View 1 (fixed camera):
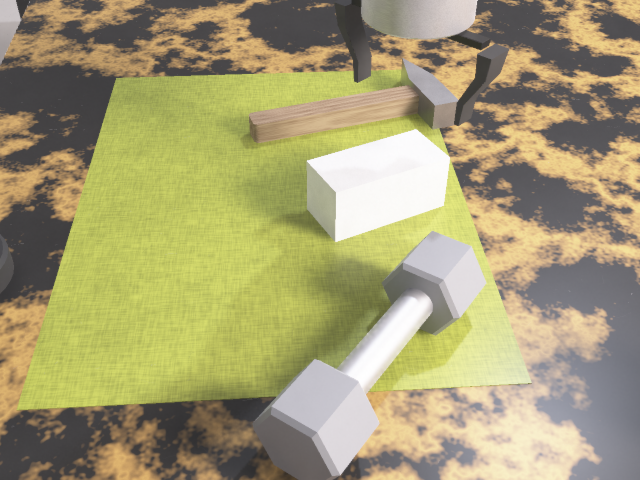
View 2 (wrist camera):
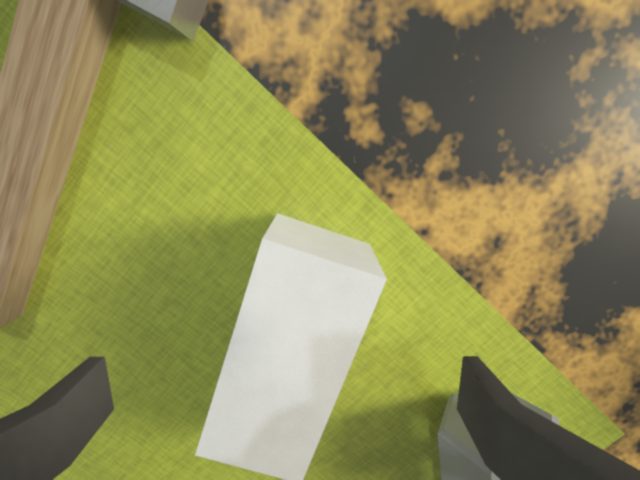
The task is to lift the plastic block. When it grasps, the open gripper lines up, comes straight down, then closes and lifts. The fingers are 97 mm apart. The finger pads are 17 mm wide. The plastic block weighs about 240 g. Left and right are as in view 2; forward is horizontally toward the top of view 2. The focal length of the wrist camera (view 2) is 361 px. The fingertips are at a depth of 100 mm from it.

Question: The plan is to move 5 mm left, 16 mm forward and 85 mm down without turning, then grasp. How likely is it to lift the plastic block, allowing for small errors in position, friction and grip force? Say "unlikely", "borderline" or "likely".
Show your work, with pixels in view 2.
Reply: Open fingertips: (192, 243) and (388, 242)
Their height above the table: 10 mm
Way in: clear.
The fingers overlap it by 40 mm from their tips.
Width at the pads: 53 mm
Once gripped, the pads press on it about 5° from head-on.
Weight: about 240 g
Center of mass: (288, 342), 49 mm horizontally from the middle of where it's gripped
The pads can hold that.
Answer: likely

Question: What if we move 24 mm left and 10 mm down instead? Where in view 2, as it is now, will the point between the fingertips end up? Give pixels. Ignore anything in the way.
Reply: (208, 363)

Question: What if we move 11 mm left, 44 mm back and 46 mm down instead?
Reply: (272, 402)

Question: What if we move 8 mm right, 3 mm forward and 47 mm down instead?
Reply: (315, 300)

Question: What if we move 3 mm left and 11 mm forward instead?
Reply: (271, 348)
